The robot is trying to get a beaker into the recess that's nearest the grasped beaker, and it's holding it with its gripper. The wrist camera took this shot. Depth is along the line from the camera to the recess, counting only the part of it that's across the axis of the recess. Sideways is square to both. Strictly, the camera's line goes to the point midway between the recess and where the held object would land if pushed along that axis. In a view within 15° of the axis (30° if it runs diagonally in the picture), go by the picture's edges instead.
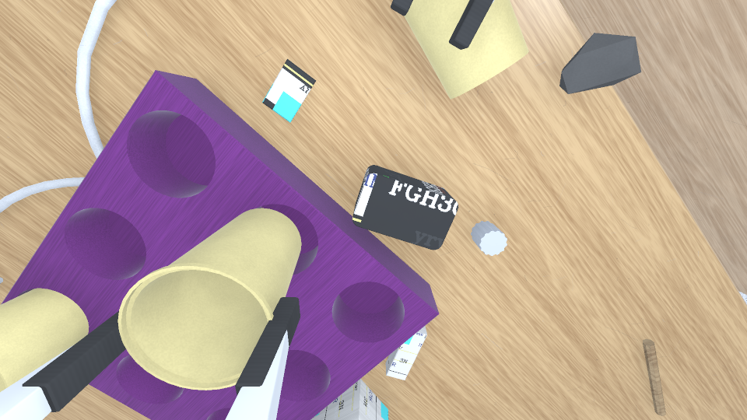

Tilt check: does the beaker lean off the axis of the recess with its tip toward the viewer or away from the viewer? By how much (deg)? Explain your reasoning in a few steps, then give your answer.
If it were straight, the beaker would be seen about 32° from end-on
It's seen about 28° from end-on
Its tail end leans 32 - 28 = 4° toward the viewer, so its tip points away from the viewer
=> away, 4 deg

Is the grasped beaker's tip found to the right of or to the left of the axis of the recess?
left

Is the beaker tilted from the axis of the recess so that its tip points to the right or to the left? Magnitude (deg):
left, 2 deg

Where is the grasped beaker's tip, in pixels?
(264, 242)

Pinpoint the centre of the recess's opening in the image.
(278, 241)

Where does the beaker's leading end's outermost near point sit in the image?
(286, 216)

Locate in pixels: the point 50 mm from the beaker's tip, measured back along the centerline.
(229, 290)

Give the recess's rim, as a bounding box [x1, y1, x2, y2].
[238, 204, 318, 276]

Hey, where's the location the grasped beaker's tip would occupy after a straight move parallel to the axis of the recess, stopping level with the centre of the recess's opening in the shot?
(265, 241)
